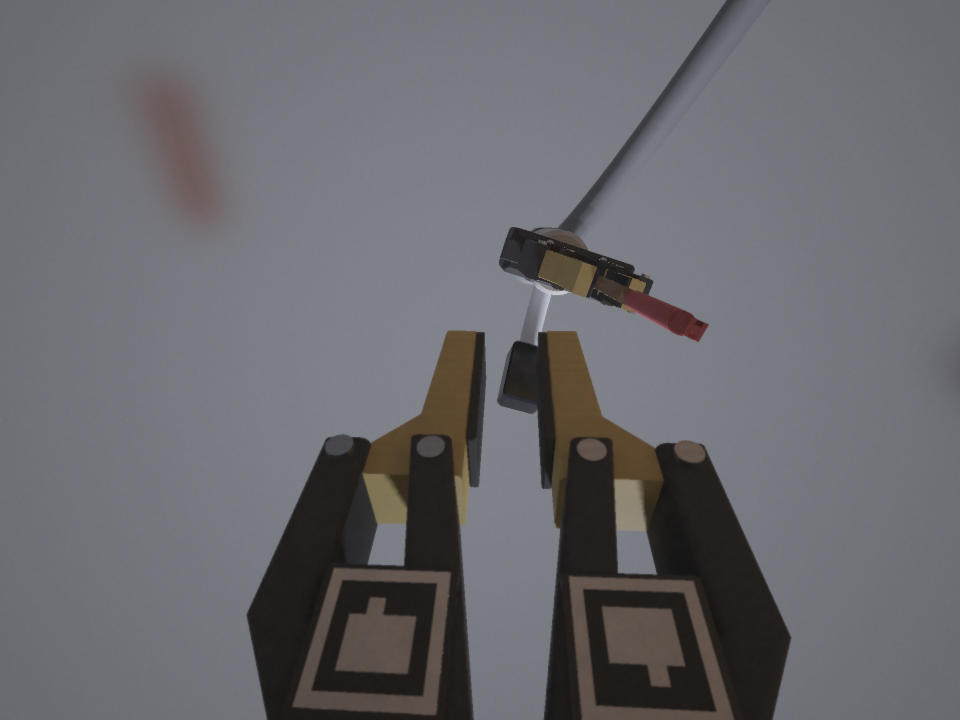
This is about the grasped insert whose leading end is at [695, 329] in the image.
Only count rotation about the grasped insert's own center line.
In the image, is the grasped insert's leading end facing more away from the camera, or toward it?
Toward
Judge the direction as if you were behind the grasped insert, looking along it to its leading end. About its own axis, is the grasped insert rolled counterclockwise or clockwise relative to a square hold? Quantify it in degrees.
Counterclockwise, 7.4°
